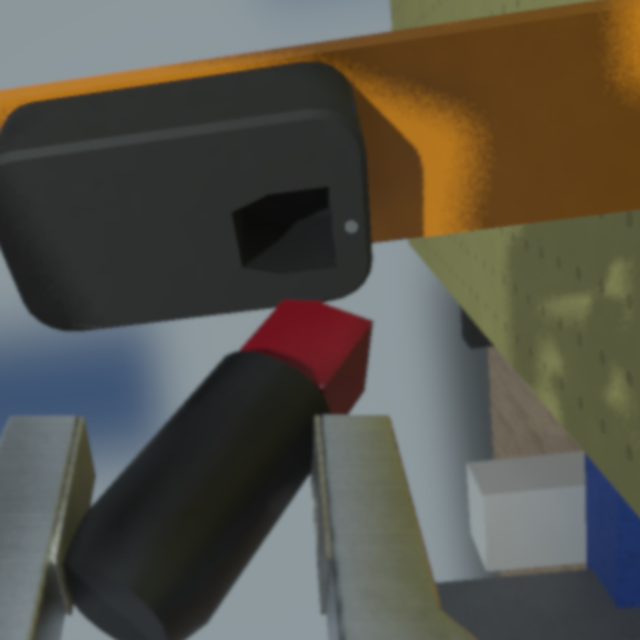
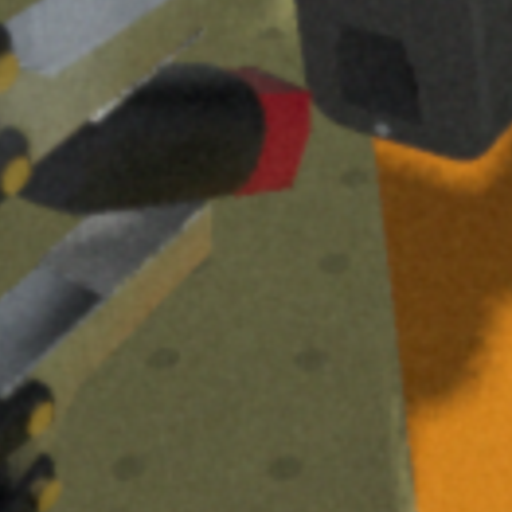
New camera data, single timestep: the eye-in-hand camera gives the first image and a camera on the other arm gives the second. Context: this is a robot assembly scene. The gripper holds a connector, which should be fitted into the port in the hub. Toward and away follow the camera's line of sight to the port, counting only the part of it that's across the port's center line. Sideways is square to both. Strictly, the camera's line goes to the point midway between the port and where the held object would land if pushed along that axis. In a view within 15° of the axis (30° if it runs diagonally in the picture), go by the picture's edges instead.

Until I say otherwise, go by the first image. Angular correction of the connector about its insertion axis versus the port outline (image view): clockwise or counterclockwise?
counterclockwise

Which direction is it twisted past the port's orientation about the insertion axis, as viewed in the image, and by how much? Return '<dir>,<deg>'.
clockwise,9

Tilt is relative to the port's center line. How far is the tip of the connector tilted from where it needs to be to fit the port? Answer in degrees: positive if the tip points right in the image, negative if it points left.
+31°

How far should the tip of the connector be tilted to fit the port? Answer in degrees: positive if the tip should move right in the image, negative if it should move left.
-31°

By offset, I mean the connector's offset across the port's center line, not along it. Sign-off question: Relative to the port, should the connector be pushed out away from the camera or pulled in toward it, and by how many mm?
In toward the camera, 11.0 mm

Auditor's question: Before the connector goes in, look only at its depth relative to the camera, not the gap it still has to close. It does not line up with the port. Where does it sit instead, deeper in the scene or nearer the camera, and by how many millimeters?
Deeper in the scene, 11.0 mm
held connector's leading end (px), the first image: (325,339)
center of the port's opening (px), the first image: (284,234)
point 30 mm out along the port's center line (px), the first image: (292,361)
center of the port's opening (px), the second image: (376,73)
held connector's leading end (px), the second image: (269,124)
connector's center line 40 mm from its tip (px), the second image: (105,138)
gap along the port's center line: 13.1 mm
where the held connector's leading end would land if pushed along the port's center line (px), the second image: (319,80)
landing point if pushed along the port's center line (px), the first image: (320,288)
